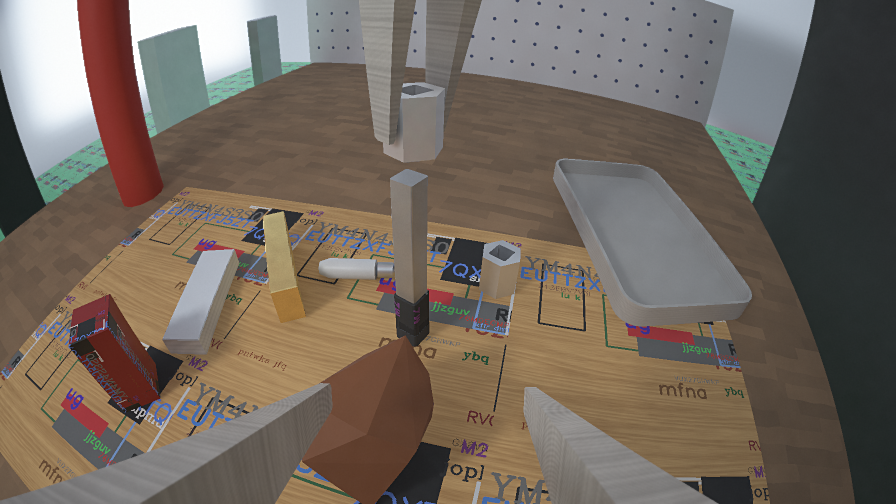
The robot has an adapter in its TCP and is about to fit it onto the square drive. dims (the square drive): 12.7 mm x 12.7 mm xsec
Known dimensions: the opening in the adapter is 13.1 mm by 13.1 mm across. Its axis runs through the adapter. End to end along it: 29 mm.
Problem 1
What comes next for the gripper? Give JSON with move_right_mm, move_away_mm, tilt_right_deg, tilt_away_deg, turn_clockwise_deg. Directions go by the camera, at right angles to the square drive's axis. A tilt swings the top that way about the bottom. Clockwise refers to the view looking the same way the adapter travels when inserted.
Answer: {"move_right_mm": -2.2, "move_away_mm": -12.4, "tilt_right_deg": 0, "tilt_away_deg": 0, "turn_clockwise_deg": -11}
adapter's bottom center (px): (413, 150)
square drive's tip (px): (408, 177)
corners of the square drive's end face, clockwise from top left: (389, 178), (406, 168), (428, 175), (411, 186)
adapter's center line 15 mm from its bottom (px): (413, 120)
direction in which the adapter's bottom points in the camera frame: [-0.04, 0.78, 0.62]
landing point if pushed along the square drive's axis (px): (413, 165)
